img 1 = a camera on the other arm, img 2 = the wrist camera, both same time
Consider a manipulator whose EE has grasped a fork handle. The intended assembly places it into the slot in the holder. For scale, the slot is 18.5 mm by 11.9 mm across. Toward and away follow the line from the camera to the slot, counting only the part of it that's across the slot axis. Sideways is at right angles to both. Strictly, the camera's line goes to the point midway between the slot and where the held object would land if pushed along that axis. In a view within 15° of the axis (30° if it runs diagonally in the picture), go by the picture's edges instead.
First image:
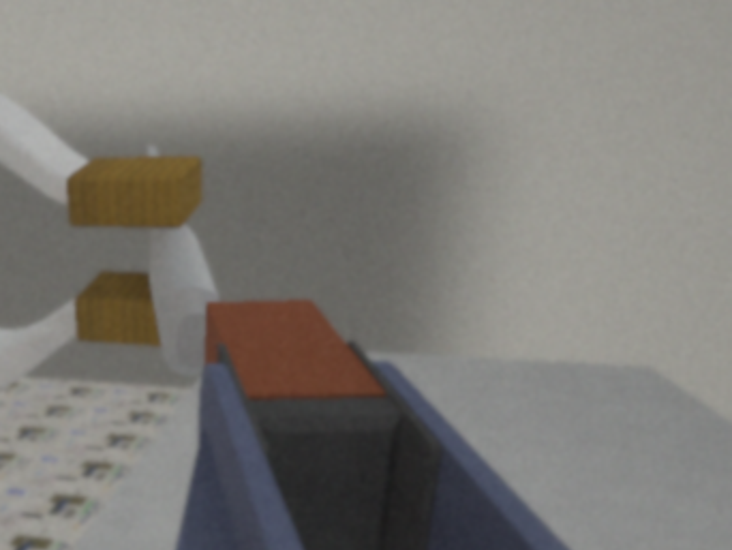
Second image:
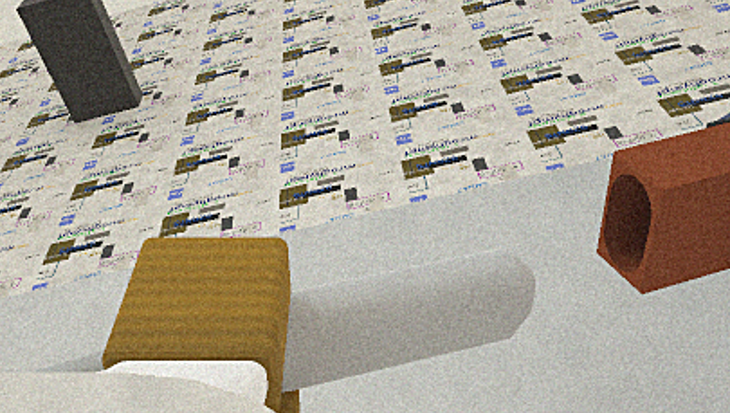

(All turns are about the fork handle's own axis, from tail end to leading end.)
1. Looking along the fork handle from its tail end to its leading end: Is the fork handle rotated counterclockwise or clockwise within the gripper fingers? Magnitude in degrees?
counterclockwise, 2 degrees

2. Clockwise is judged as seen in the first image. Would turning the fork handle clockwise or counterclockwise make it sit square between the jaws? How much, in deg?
counterclockwise, 2 degrees
